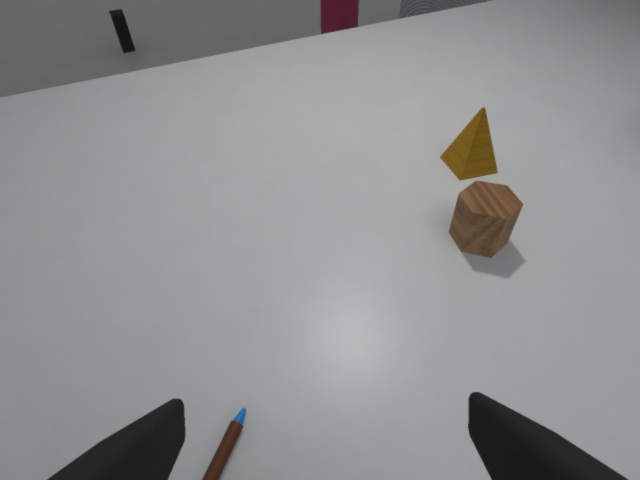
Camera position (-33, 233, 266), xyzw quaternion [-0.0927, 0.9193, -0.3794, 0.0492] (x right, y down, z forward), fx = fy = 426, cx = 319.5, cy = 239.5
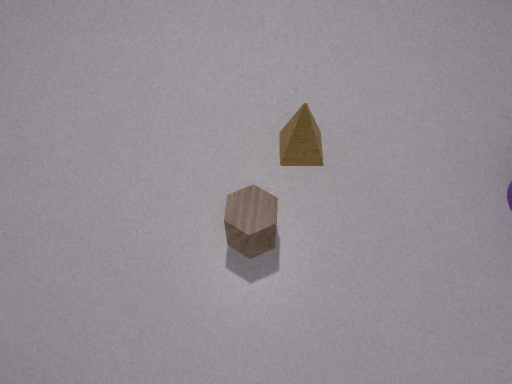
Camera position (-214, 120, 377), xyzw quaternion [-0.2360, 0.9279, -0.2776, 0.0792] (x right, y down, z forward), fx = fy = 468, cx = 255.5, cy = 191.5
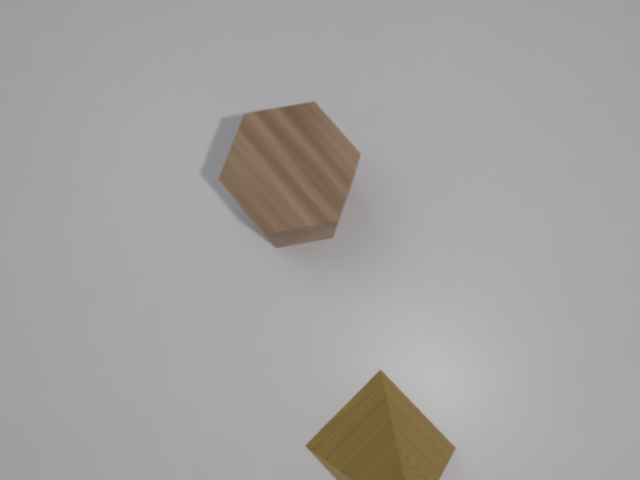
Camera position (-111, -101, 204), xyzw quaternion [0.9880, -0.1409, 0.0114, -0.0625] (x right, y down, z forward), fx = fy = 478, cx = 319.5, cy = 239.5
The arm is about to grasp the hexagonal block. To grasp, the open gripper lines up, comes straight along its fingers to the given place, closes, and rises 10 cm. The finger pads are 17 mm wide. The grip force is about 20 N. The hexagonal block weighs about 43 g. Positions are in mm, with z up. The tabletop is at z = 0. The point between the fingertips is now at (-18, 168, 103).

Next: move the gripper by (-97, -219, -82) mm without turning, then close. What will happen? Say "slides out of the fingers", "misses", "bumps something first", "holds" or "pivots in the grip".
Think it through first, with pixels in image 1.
Open fingertips: (428, 224) and (558, 221)
Their height above the table: 22 mm
Way in: clear.
The fingers overlap it by 29 mm from their tips.
Width at the pads: 44 mm
Once gripped, the pads press on it about 5° from head-on.
Weight: about 43 g
Center of mass: (483, 218)
The pads can hold that.
Answer: holds

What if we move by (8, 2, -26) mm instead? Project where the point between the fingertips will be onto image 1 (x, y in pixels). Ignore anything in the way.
(307, 441)

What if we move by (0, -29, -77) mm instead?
(337, 423)

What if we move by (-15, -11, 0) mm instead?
(368, 397)

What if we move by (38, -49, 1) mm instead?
(267, 296)
